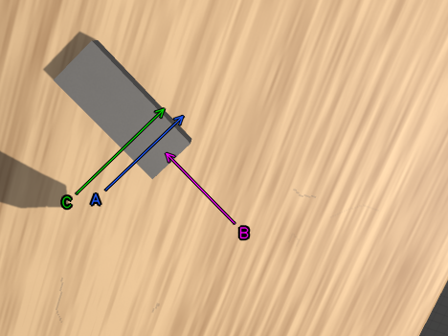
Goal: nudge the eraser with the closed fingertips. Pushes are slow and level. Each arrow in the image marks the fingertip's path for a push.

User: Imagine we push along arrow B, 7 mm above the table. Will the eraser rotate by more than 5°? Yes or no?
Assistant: No
